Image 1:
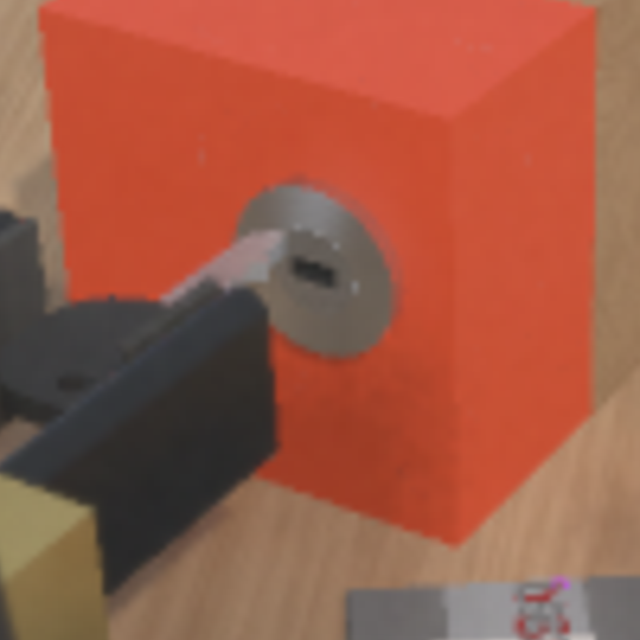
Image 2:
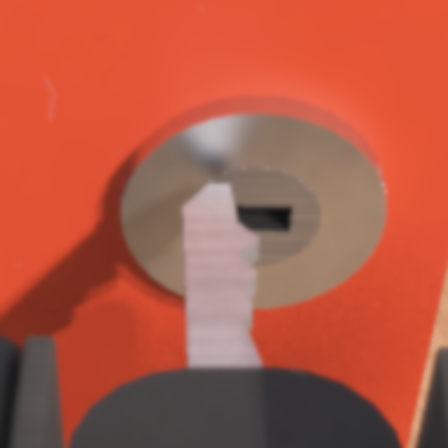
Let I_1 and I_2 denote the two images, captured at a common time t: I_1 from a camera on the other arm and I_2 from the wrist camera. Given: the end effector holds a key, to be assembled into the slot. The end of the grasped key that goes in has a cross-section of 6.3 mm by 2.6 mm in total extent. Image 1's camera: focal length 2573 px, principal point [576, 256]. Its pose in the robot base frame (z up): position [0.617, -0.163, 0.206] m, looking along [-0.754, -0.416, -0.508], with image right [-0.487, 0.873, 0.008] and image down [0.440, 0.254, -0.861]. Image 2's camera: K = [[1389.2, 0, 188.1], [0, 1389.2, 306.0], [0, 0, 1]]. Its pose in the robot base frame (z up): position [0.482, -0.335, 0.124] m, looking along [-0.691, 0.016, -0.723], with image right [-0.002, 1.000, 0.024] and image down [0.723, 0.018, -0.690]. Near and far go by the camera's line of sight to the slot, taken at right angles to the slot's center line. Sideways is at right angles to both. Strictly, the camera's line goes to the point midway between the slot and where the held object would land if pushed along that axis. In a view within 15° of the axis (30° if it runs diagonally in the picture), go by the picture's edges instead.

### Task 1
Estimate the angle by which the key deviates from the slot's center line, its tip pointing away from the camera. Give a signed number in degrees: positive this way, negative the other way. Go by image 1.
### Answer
2
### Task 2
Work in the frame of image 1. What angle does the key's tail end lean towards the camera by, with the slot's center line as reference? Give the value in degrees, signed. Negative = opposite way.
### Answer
2
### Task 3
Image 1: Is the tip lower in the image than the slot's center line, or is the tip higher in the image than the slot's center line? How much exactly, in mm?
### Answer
5.7 mm higher
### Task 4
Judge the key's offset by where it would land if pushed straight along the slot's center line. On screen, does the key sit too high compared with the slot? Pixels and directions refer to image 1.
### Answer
Yes
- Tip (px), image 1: [279, 241]
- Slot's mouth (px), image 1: [313, 272]
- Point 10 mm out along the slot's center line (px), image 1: [267, 308]
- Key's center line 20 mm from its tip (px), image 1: [186, 311]
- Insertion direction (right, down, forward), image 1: [0.49, -0.44, 0.75]
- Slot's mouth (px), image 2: [253, 218]
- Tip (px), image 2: [217, 195]
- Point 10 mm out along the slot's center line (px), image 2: [257, 296]
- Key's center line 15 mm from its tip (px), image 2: [225, 316]
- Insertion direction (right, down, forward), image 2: [0.00, -0.72, 0.69]
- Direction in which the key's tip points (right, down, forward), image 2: [-0.03, -0.71, 0.71]
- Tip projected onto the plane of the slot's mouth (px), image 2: [217, 179]
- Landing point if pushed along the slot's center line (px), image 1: [288, 234]
